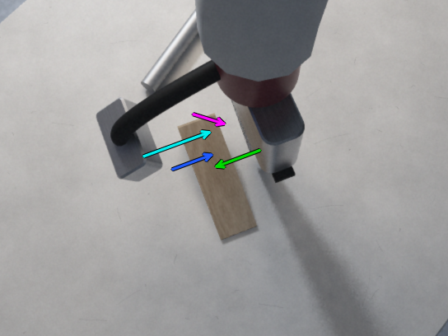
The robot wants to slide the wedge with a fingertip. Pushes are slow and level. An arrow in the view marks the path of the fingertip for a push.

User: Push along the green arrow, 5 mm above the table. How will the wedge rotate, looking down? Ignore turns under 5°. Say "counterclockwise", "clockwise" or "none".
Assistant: none

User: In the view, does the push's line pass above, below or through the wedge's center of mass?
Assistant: Through it

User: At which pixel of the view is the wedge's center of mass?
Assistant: [212, 164]

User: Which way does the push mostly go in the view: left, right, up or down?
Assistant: left

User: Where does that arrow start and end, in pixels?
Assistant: From [259, 150] to [216, 166]
